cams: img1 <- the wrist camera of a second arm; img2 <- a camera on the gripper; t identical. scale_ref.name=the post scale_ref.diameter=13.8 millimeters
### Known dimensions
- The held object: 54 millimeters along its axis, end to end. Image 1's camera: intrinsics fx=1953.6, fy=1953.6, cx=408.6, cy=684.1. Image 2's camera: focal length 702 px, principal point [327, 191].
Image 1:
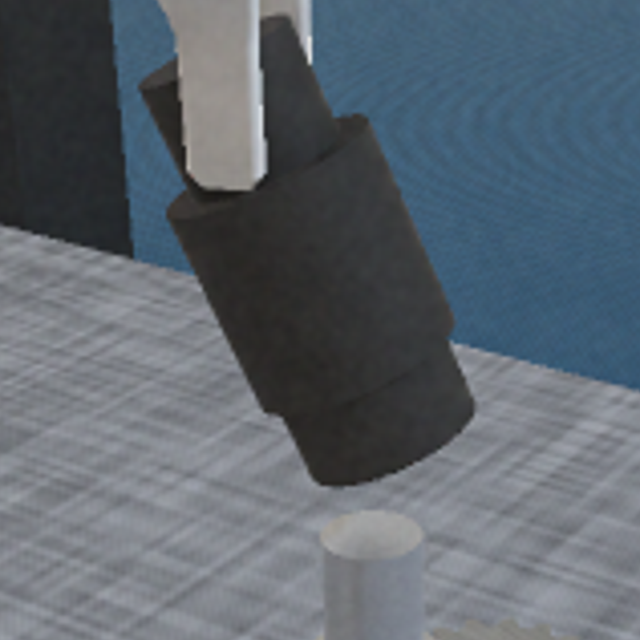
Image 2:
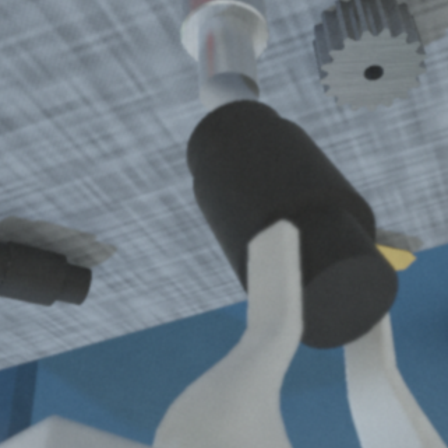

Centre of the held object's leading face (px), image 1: [393, 440]
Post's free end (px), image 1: [371, 535]
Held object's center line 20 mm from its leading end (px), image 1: [331, 305]
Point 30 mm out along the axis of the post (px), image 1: [366, 326]
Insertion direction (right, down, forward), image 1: [0.01, 0.83, 0.55]
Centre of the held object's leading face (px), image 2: [237, 147]
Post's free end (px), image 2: [229, 94]
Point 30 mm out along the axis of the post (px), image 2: [237, 196]
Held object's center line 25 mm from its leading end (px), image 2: [280, 208]
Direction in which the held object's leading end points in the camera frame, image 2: [-0.43, -0.53, 0.73]
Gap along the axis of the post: 12.5 mm
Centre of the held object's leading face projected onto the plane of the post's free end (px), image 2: [234, 108]
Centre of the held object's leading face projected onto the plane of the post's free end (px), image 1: [394, 523]

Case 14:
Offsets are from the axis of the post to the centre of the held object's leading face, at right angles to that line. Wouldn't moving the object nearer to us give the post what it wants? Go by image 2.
Yes

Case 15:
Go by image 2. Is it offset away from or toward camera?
Away

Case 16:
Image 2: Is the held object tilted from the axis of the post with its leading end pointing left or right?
Left

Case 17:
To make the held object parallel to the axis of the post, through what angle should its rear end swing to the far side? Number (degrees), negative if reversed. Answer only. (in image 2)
16
